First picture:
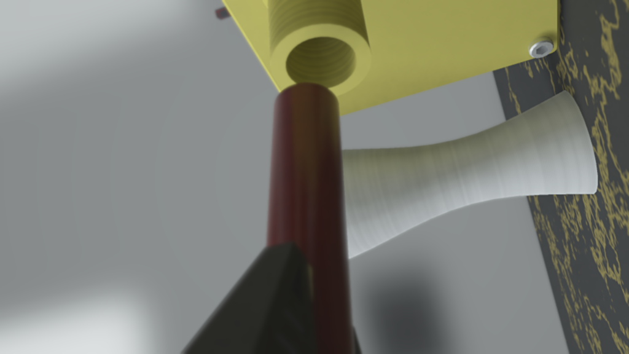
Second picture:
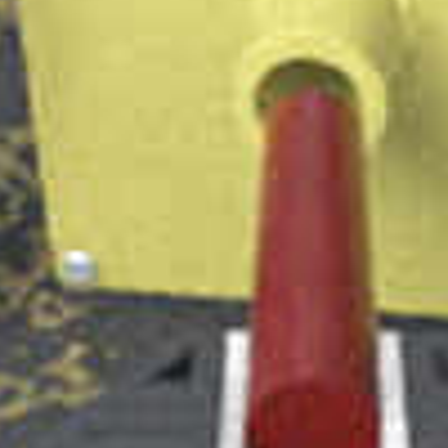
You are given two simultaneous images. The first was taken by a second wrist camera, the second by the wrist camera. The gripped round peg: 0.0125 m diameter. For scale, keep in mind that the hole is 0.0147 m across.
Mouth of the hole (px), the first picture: (321, 64)
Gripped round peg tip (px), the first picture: (306, 108)
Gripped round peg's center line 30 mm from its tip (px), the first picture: (306, 237)
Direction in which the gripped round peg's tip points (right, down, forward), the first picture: [-0.01, -0.75, 0.66]
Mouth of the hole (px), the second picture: (307, 106)
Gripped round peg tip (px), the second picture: (313, 135)
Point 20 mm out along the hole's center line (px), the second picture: (284, 187)
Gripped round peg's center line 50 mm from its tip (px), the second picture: (313, 409)
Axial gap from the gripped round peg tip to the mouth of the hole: 12.9 mm
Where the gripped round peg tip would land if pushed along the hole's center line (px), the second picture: (327, 85)
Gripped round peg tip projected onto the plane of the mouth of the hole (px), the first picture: (302, 60)
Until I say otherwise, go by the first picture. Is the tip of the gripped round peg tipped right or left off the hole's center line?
Right
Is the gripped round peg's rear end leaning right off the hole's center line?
No
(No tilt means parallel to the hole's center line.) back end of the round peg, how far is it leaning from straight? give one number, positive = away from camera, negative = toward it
-7°
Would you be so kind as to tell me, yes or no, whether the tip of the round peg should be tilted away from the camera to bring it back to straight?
No
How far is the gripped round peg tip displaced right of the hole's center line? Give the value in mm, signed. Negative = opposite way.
-3.8
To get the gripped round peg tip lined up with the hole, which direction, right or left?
Right
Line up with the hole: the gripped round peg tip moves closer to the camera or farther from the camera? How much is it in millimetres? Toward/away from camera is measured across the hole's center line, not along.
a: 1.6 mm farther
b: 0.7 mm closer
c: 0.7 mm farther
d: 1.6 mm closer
a
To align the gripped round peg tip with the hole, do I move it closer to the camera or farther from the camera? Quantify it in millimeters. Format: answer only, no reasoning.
Farther, 1.6 mm
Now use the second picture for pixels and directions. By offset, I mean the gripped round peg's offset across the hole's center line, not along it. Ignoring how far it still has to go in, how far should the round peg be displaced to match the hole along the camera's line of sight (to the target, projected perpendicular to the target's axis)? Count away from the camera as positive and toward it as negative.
+3.7 mm
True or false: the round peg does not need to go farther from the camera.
False
